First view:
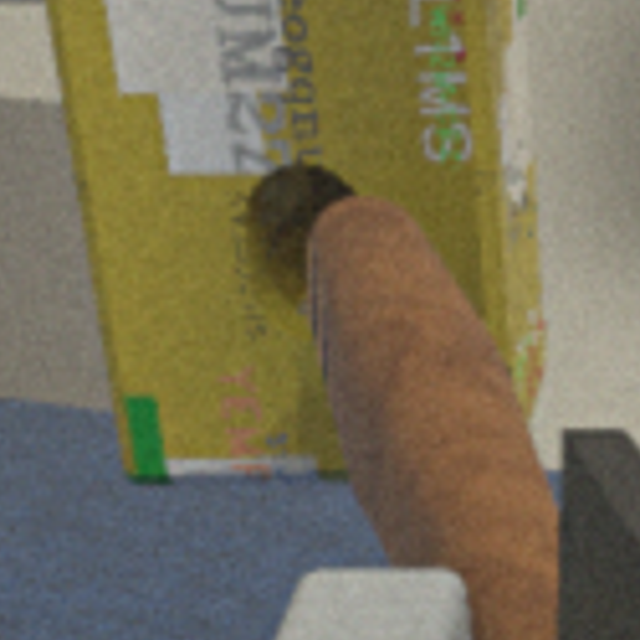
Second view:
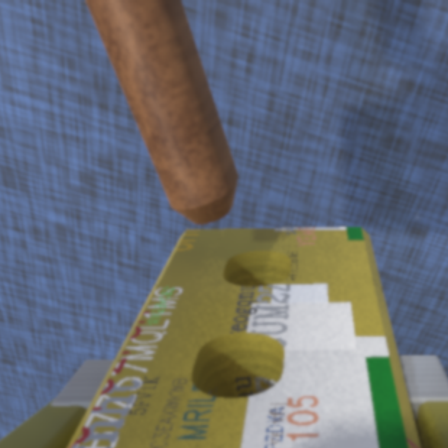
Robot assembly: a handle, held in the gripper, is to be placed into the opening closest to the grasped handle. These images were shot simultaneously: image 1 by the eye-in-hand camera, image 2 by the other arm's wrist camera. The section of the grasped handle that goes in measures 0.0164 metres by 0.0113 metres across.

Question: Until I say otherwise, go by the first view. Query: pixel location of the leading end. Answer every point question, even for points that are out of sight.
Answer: [364, 278]

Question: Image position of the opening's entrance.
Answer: [309, 254]

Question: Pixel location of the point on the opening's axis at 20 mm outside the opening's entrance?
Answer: [270, 301]

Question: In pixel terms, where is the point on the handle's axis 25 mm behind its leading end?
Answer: [386, 328]

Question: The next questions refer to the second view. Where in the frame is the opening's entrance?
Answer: [257, 267]

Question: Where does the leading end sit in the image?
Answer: [213, 212]

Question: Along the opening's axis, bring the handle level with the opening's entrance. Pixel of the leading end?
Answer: [220, 267]

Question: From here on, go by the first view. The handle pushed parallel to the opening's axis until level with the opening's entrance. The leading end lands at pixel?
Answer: [380, 255]

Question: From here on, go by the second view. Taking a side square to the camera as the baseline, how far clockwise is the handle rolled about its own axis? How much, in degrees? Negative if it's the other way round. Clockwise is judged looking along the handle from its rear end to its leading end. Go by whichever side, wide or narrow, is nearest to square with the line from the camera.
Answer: 19

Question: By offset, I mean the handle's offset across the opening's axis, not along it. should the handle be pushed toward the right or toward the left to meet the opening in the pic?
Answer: toward the right

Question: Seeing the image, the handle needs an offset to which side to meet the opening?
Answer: The right

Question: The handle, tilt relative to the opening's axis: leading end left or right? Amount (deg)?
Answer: Right, 14°

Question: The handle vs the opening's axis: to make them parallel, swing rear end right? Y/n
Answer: Yes

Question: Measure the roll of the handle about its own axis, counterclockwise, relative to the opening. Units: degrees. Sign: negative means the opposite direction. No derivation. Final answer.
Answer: -5

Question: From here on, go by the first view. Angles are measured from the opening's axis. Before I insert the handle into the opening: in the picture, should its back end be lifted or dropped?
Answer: Dropped

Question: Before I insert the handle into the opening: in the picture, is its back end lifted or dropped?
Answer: Lifted

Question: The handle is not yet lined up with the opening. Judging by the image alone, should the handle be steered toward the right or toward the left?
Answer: Toward the left
